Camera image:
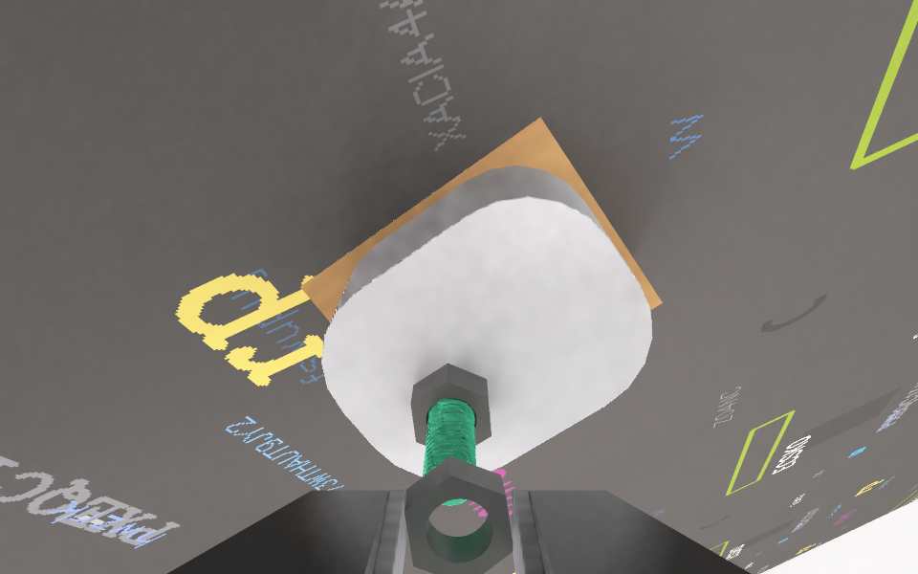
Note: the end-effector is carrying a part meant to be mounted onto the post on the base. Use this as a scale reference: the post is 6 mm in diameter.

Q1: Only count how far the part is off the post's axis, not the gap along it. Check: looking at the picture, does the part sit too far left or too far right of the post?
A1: Too far right
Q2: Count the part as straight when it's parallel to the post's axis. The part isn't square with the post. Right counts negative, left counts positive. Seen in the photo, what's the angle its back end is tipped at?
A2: -2°
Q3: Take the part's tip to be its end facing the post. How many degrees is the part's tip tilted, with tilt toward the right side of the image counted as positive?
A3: -2°
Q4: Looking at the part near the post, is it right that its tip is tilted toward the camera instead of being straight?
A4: No
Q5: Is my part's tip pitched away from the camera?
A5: Yes.
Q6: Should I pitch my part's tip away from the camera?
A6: No.
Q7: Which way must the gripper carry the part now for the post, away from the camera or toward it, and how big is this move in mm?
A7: Away from the camera, 0.7 mm.
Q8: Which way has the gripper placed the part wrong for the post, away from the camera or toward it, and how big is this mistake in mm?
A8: Toward the camera, 0.7 mm.
